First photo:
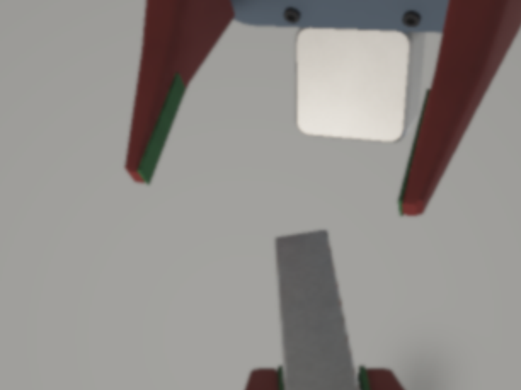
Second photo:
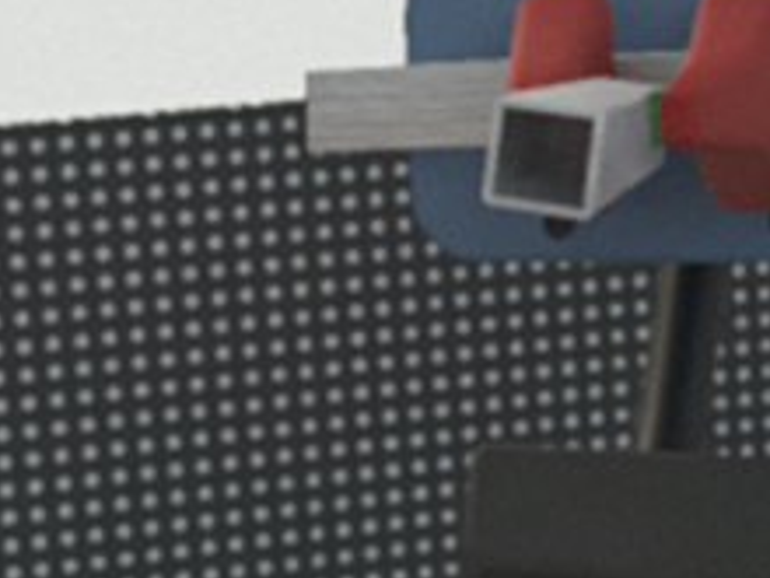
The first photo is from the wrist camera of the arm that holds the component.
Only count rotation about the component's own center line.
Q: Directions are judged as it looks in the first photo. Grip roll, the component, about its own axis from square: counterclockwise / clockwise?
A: Counterclockwise
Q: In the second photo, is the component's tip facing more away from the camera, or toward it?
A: Toward
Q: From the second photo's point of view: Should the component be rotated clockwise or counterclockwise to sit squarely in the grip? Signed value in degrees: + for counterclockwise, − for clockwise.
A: 10
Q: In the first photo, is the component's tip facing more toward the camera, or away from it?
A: Away
